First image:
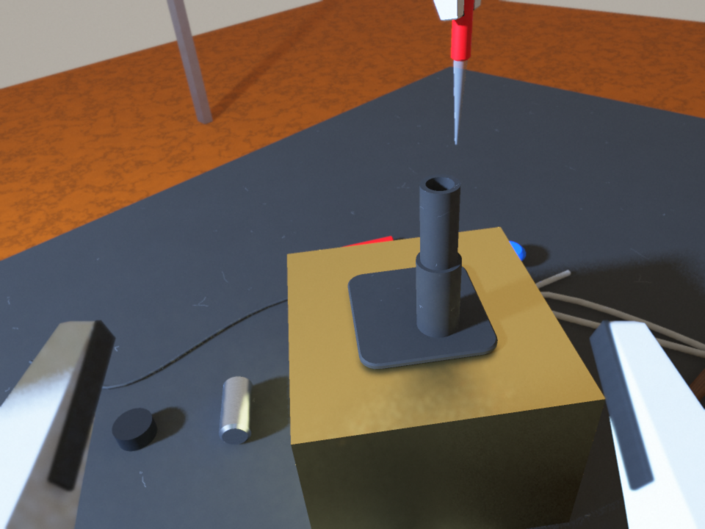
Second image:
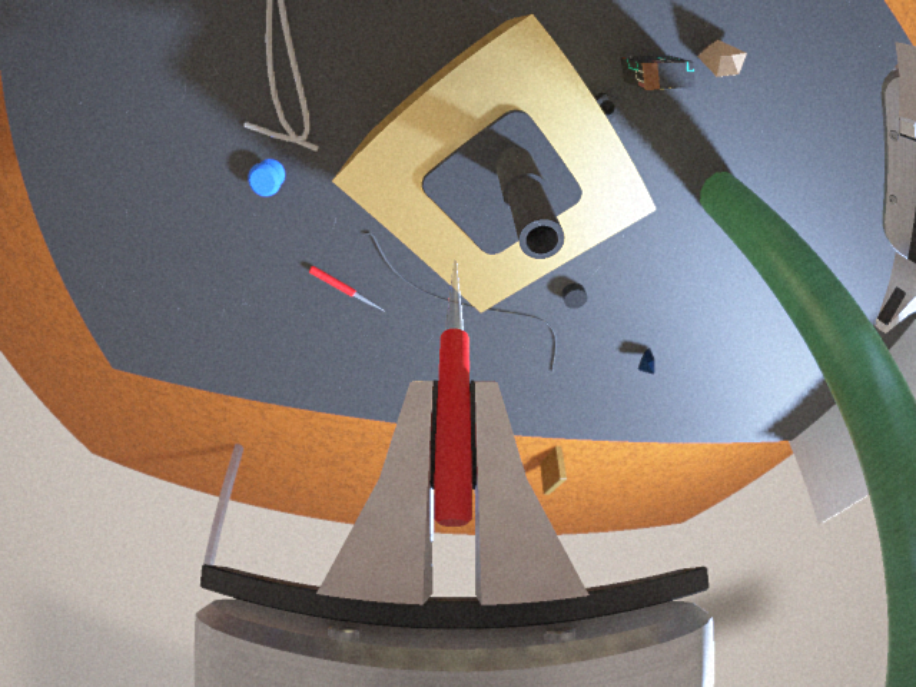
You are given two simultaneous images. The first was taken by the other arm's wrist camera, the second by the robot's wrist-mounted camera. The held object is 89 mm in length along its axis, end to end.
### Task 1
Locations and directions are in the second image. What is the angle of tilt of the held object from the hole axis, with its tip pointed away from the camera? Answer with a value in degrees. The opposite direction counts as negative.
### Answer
0.9
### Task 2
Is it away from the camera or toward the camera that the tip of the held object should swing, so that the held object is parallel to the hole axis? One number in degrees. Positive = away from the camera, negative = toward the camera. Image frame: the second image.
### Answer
-0.9
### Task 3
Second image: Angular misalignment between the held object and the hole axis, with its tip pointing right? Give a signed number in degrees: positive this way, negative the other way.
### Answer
-0.3
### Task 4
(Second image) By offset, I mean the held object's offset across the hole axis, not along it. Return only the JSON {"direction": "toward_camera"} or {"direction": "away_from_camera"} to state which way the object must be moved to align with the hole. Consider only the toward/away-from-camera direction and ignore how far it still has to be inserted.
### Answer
{"direction": "toward_camera"}
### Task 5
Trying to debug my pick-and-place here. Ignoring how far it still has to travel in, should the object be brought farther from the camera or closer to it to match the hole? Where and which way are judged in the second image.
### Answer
Closer
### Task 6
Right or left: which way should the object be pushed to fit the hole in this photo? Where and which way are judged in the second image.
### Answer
It should be pushed to the right.
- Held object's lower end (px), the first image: (456, 144)
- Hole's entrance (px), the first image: (440, 183)
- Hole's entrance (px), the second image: (542, 240)
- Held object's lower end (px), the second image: (455, 261)
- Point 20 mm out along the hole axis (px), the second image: (553, 273)
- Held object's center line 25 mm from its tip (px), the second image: (454, 307)
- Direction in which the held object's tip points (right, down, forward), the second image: [0.00, -0.72, 0.69]
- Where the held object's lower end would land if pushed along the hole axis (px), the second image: (455, 256)
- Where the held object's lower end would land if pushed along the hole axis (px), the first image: (456, 150)
